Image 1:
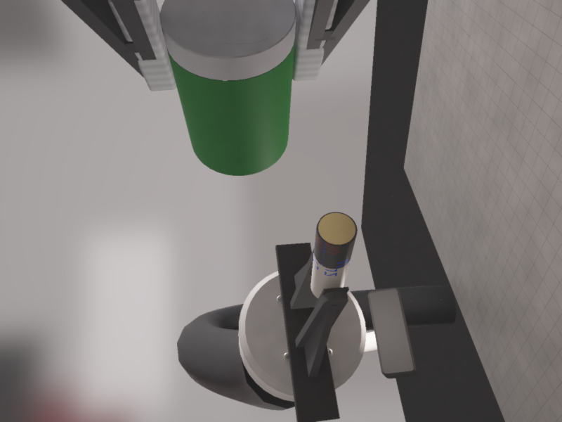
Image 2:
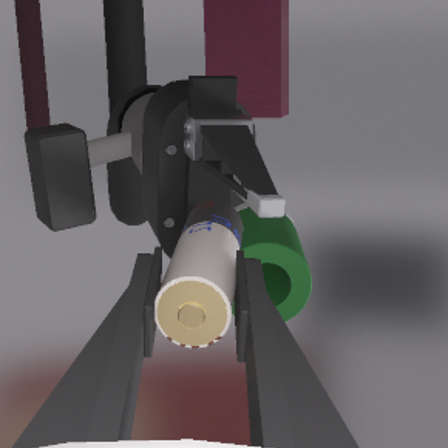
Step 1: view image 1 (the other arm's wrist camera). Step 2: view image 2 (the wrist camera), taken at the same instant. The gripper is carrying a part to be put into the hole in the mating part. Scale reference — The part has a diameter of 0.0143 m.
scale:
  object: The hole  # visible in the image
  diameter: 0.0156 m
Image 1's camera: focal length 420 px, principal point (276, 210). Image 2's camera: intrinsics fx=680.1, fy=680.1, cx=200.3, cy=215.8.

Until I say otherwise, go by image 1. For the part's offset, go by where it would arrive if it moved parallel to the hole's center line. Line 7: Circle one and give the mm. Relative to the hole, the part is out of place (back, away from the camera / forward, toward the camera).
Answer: Forward, toward the camera, 10.8 mm

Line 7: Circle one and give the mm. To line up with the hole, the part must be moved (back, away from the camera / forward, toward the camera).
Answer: Back, away from the camera, 10.8 mm

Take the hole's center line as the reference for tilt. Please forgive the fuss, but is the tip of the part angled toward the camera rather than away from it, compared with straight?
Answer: No

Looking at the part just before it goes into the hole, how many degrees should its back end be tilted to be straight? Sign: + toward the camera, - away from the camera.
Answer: -4.5°

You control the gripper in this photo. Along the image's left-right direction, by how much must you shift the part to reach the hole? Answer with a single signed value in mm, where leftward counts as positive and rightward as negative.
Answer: +33.6 mm

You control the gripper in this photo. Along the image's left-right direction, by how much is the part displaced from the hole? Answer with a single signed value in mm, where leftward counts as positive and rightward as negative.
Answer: -33.6 mm

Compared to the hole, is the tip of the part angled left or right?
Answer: Left.
